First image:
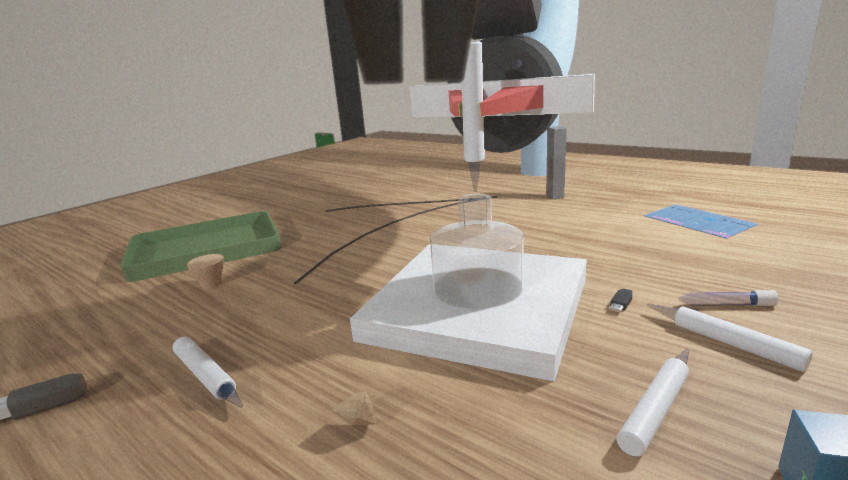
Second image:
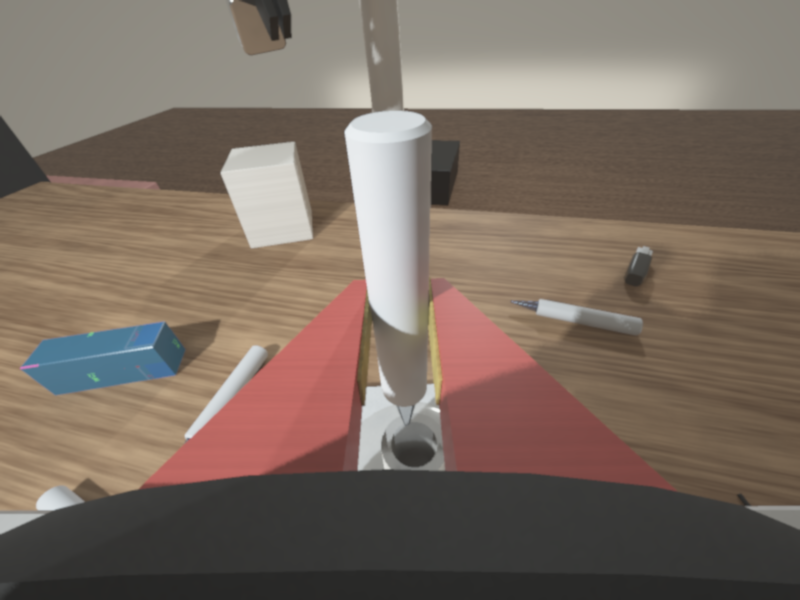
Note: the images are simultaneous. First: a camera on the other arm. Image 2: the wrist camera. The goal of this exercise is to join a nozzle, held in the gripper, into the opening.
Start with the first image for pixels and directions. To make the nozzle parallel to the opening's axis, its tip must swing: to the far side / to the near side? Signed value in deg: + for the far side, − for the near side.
+0.5

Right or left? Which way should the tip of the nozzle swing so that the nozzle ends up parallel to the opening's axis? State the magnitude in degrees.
0.3° right

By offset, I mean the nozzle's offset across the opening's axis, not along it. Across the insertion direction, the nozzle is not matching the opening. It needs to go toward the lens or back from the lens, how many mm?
Back from the lens, 4.6 mm.

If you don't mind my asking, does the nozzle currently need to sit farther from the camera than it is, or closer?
farther
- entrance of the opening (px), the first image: [474, 198]
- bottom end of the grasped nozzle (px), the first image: [475, 191]
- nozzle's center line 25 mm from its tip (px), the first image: [474, 154]
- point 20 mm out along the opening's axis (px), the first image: [473, 169]
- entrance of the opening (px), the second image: [414, 443]
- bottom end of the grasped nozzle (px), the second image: [406, 423]
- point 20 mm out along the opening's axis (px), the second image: [413, 412]
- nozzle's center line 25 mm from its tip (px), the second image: [404, 380]
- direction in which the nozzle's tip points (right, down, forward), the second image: [0.05, 0.73, 0.68]
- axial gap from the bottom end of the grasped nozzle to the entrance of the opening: 6.0 mm
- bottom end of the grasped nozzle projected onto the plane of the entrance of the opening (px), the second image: [407, 432]
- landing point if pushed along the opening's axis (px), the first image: [475, 200]

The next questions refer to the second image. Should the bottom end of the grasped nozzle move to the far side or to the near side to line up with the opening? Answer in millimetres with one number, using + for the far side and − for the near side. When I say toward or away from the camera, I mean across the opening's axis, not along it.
-4.1

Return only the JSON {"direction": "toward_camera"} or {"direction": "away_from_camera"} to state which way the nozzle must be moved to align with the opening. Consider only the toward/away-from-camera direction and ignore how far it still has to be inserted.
{"direction": "toward_camera"}
